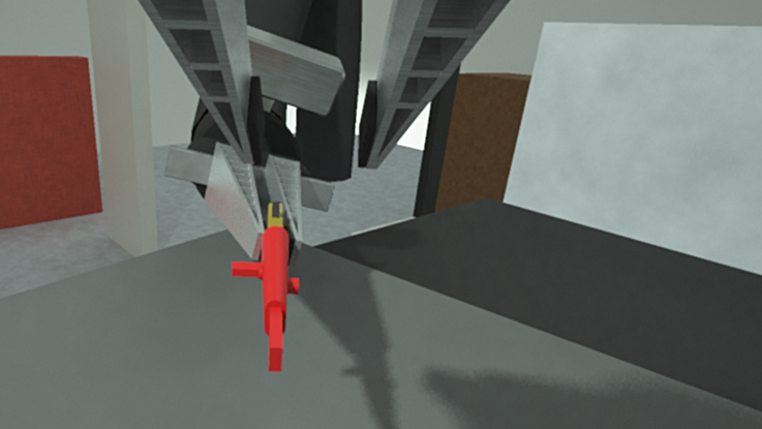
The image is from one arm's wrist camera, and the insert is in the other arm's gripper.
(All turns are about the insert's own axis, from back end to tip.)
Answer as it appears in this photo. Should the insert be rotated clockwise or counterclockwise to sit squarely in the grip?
clockwise
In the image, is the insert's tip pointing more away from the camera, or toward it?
toward
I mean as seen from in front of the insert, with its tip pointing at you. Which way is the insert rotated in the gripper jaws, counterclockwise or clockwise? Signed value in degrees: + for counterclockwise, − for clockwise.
12.5
